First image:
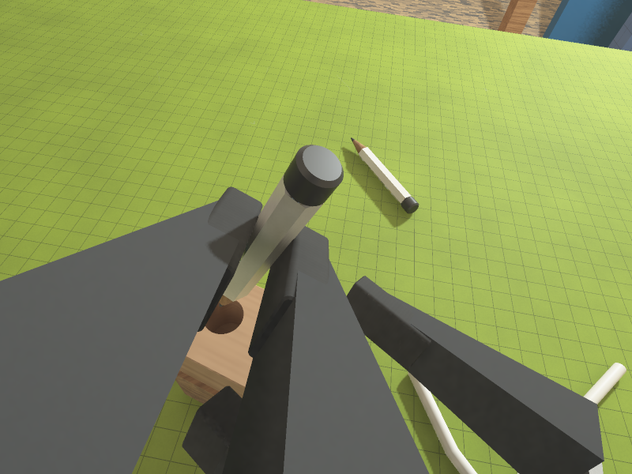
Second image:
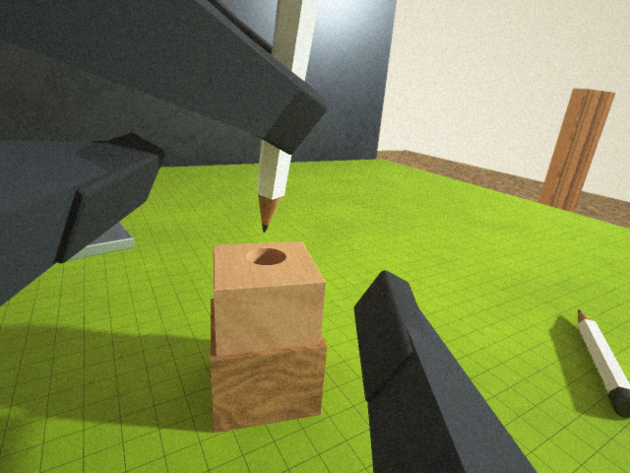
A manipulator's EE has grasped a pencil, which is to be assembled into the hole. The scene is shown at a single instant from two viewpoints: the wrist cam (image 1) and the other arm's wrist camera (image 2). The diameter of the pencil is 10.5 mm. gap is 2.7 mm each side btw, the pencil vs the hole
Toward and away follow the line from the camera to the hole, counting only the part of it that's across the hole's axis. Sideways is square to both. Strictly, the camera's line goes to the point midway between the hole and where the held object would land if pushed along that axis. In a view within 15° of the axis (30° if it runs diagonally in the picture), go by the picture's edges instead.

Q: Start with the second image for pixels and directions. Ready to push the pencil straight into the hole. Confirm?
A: Not yet. Tilt the pencil's rear end 6° to the left and 21° further from the camera, pivoting on its bottom. Then guide it straight in.

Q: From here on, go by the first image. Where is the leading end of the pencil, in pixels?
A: [220, 305]

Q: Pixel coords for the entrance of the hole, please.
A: [223, 315]

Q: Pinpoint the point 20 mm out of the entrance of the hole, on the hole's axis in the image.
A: [217, 290]

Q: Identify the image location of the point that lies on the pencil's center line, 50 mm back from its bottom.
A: [262, 246]

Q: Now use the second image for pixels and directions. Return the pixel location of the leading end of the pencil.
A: [264, 231]

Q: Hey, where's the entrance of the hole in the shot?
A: [266, 256]

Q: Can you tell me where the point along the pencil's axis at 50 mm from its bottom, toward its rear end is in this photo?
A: [282, 106]

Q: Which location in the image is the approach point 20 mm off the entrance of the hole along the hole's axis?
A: [267, 208]

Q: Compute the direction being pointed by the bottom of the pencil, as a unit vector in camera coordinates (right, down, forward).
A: [-0.20, 0.73, 0.66]

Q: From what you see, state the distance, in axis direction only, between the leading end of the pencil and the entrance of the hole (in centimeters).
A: 1.08 cm

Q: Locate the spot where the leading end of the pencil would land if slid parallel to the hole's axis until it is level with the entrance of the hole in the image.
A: [263, 257]

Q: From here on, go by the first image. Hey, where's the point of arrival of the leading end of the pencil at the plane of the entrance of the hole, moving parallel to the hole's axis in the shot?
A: [223, 318]

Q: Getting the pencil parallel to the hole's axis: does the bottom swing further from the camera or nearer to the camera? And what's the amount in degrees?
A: Nearer, 14°

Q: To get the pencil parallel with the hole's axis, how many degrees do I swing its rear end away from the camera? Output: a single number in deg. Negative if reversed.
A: +14
